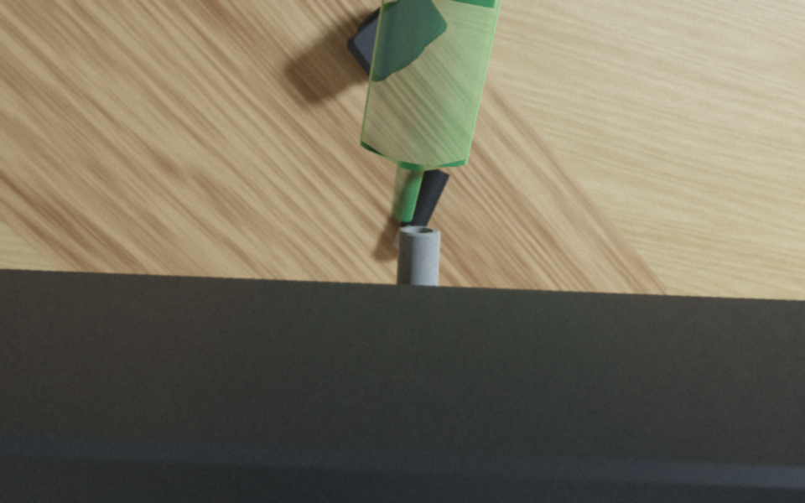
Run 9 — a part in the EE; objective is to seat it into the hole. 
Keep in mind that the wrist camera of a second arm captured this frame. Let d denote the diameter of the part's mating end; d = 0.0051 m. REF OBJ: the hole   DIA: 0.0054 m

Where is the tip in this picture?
(400,218)

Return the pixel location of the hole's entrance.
(419,230)

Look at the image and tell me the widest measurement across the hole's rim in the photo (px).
28 px

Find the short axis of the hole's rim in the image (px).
6 px

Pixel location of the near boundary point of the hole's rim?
(419,233)

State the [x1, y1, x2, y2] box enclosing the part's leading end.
[390, 214, 411, 221]

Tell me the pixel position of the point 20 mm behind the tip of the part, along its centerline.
(420,114)

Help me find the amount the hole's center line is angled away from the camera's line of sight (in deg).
78°

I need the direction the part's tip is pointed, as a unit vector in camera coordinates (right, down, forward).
[-0.18, 0.93, 0.33]

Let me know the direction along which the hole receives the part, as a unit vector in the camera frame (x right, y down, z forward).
[-0.04, 0.97, 0.23]

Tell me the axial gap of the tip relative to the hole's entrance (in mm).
2 mm

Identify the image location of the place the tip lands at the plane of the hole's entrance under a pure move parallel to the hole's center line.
(400,229)

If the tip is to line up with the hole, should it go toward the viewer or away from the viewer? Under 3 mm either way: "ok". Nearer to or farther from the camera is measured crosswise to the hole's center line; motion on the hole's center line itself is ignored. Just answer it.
ok

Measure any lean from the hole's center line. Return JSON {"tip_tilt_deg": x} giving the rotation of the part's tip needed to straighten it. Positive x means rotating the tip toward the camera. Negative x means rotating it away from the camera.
{"tip_tilt_deg": 6}

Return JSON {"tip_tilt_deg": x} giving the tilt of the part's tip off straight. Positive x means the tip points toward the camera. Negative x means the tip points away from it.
{"tip_tilt_deg": -6}

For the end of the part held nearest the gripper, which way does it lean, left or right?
right

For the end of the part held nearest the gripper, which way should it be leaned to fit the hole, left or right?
left
